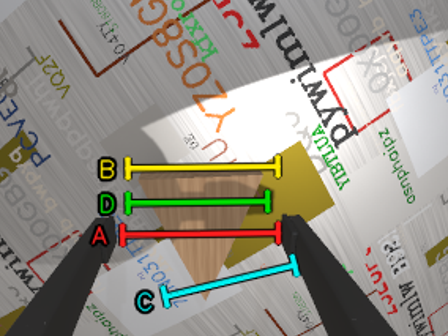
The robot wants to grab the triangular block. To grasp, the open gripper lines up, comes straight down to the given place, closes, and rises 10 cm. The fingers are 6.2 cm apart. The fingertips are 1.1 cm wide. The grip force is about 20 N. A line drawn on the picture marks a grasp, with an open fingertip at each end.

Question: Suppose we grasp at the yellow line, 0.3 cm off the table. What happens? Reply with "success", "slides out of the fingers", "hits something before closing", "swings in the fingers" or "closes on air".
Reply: success
